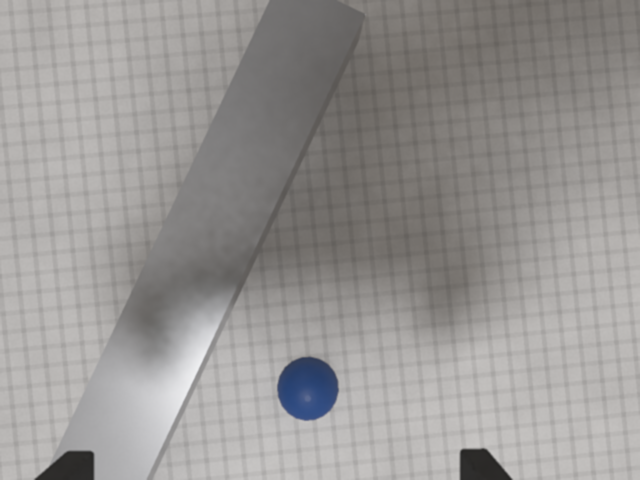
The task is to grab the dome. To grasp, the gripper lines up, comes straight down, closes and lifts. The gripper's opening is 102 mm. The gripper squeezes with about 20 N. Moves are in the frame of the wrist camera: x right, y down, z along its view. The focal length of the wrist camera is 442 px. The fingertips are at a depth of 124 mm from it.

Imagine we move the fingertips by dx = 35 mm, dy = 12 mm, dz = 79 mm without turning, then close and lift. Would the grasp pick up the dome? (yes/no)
no

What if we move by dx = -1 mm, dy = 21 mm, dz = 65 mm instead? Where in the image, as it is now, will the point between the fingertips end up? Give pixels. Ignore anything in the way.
(289, 444)
